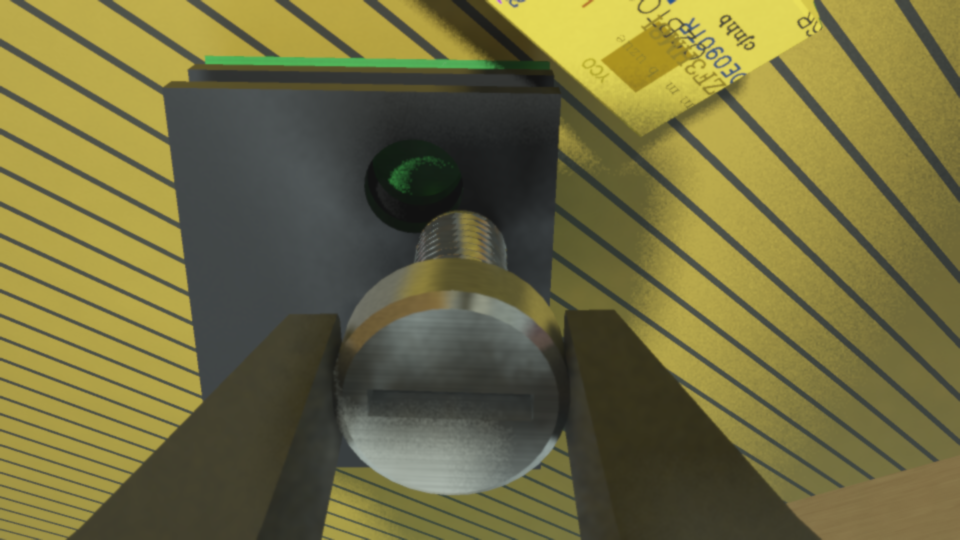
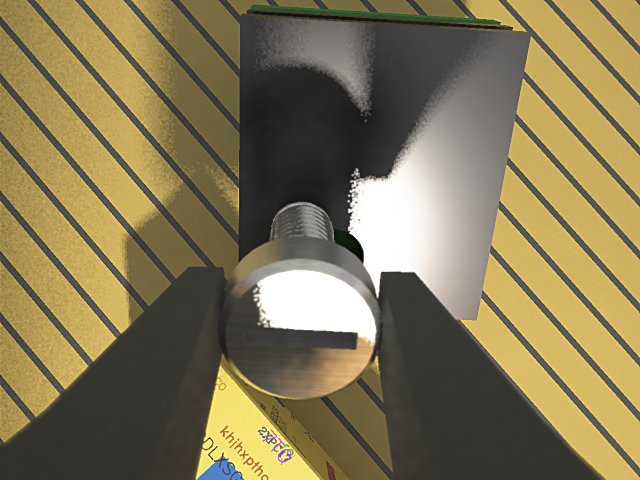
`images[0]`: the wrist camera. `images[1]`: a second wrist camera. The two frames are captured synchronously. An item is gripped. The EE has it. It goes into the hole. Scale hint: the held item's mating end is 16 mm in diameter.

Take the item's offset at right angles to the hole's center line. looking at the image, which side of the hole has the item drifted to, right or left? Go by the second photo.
left

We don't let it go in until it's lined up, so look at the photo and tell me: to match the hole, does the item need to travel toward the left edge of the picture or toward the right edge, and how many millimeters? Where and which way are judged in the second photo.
Toward the right edge, 7.8 mm

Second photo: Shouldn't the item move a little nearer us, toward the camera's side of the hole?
No
